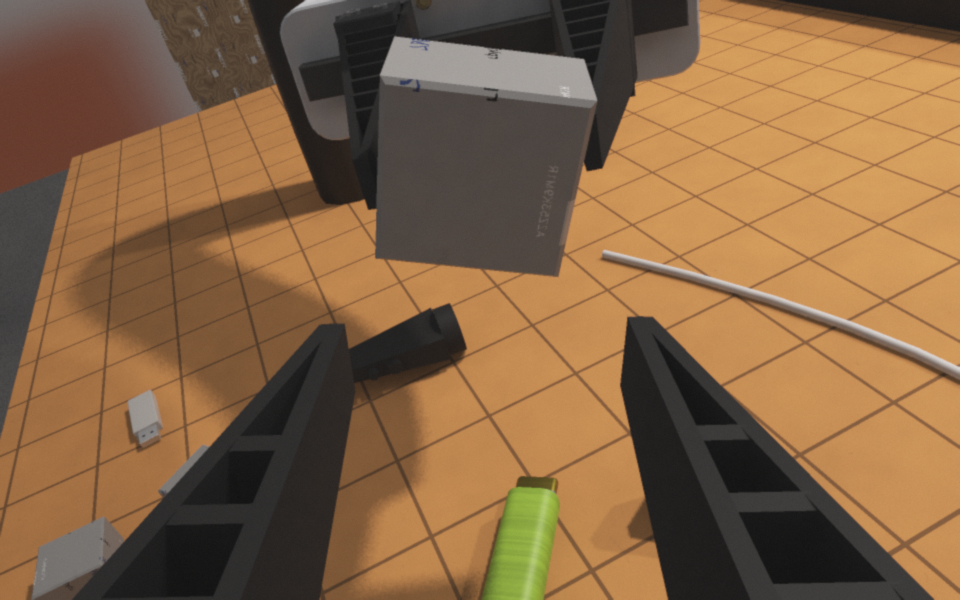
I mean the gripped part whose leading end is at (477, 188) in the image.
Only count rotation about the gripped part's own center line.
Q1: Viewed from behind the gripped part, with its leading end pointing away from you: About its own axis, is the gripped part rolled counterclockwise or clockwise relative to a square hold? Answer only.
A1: Counterclockwise
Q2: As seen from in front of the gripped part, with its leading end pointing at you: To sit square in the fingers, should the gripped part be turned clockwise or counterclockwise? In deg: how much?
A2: Counterclockwise, 18.2°
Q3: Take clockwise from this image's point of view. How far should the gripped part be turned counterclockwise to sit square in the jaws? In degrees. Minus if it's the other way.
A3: 18.2
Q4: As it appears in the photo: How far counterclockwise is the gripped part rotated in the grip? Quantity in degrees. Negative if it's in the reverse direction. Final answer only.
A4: -18.2
